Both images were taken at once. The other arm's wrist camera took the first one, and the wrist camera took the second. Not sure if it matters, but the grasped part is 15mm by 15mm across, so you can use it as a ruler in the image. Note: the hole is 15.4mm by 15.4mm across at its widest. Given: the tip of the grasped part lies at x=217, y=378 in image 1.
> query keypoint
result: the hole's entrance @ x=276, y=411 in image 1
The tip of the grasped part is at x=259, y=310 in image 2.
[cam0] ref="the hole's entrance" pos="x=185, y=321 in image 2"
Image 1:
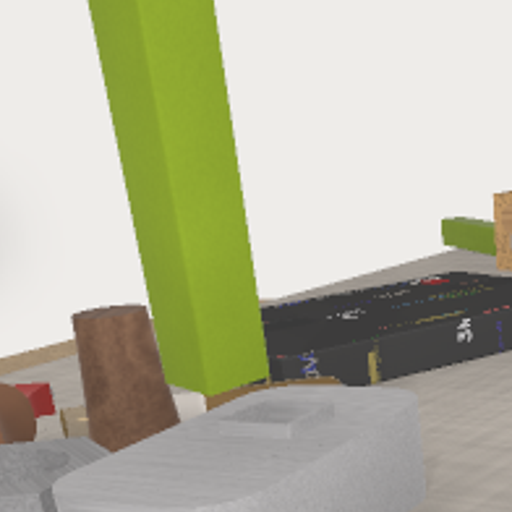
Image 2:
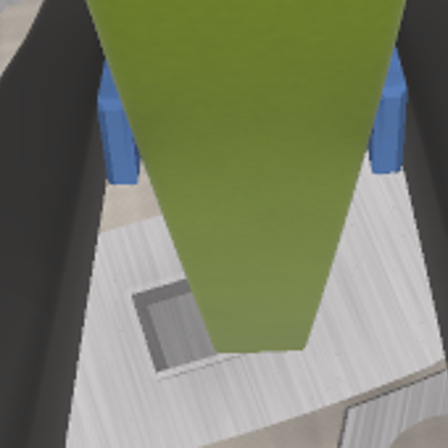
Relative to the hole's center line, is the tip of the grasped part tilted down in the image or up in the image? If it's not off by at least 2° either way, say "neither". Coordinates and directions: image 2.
down
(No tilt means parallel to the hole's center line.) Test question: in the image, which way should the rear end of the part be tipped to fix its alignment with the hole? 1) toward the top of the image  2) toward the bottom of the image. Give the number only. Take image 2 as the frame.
2
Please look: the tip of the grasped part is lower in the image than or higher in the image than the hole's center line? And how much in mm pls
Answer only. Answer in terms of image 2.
higher, 0.8 mm
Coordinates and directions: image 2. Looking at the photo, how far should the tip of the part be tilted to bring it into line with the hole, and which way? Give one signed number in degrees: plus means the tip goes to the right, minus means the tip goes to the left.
2.3°
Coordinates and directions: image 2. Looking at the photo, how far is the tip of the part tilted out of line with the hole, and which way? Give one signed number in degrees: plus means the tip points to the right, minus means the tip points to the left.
-2.3°
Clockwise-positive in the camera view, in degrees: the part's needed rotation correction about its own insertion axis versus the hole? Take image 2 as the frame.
-17.2°
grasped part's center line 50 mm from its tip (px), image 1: x=166, y=87
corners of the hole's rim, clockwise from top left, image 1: x=224, y=419, x=266, y=400, x=327, y=402, x=287, y=423
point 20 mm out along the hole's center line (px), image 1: x=260, y=311
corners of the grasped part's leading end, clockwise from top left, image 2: x=213, y=270, x=302, y=266, x=306, y=350, x=214, y=353
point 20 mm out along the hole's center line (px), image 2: x=170, y=311
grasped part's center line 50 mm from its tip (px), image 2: x=257, y=246
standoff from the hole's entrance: 9.8 mm
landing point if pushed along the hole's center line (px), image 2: x=261, y=315
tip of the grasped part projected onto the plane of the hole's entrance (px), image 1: x=226, y=428
